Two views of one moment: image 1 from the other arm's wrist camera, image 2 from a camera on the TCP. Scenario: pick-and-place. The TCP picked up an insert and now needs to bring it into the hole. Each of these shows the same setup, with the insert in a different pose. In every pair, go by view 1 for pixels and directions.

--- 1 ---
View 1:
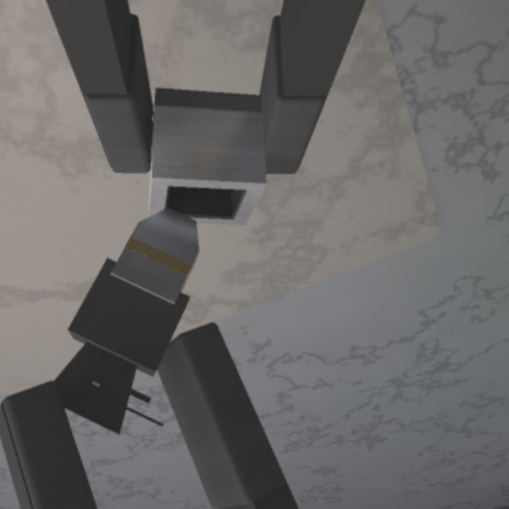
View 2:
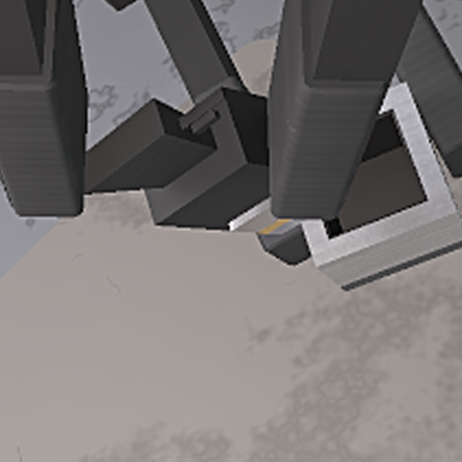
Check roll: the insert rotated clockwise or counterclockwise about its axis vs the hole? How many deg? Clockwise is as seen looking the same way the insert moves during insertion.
0°

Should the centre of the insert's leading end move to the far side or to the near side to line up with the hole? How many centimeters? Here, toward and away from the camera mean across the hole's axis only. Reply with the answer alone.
0.05 cm to the far side

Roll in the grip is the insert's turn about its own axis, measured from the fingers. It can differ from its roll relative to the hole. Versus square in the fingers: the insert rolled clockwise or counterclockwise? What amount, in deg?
24° counterclockwise

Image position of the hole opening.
[203, 203]

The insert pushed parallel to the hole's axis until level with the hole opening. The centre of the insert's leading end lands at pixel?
[181, 203]

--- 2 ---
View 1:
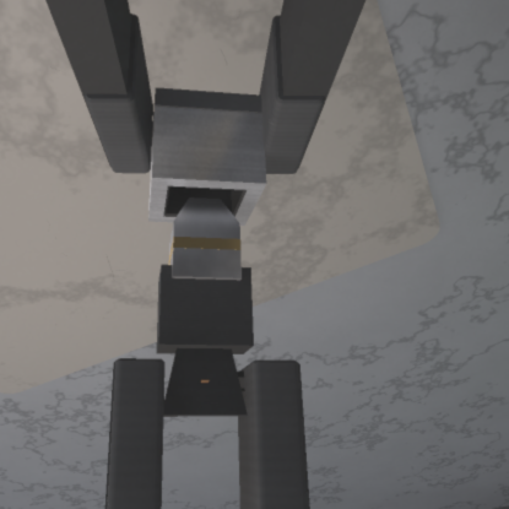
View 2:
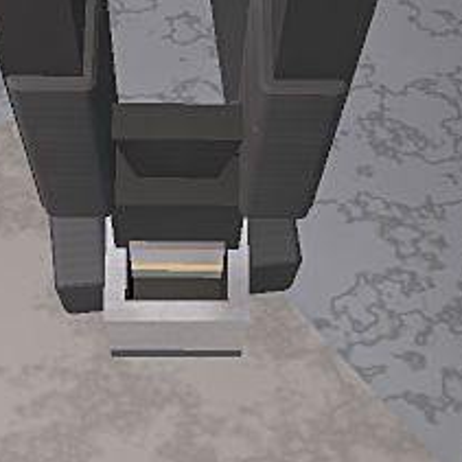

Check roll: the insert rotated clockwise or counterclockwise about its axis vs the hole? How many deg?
0°

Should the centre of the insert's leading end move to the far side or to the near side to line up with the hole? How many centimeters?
0.00 cm

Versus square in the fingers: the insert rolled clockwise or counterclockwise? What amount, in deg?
0°

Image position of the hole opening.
[203, 203]

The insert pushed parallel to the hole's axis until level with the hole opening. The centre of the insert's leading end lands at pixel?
[203, 203]

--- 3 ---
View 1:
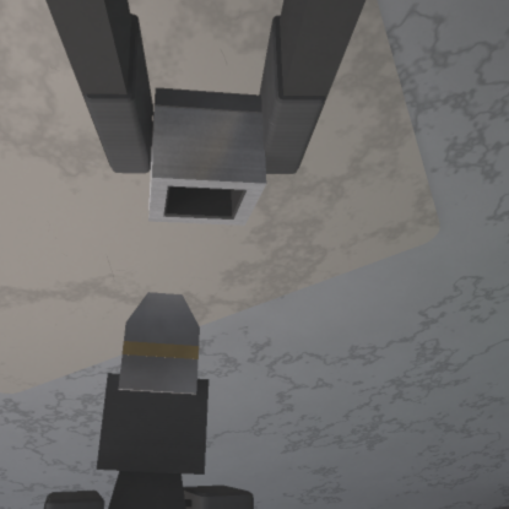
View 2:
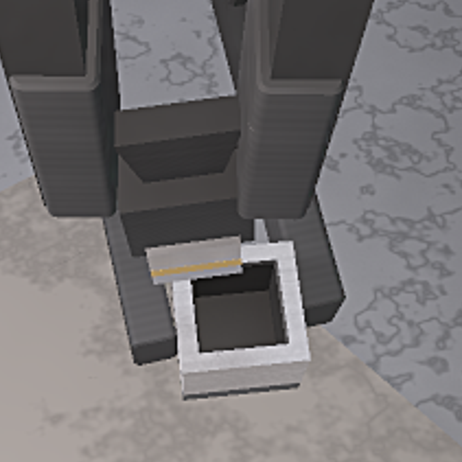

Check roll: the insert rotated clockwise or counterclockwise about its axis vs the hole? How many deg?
1° counterclockwise

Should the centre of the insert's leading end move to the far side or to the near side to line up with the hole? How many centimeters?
0.32 cm to the far side

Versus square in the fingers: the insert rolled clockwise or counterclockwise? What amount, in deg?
7° counterclockwise

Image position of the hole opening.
[203, 203]

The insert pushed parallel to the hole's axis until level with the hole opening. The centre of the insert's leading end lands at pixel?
[167, 198]
